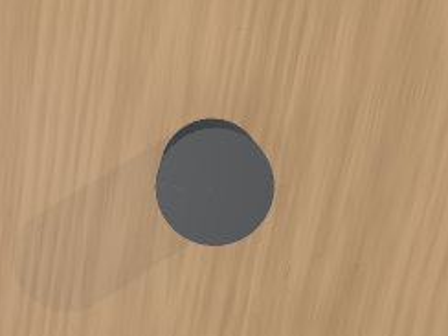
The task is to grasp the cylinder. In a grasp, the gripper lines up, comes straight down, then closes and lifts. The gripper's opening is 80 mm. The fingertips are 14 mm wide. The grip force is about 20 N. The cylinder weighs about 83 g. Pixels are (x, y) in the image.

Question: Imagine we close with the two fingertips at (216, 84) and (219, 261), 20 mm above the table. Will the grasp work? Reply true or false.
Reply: true
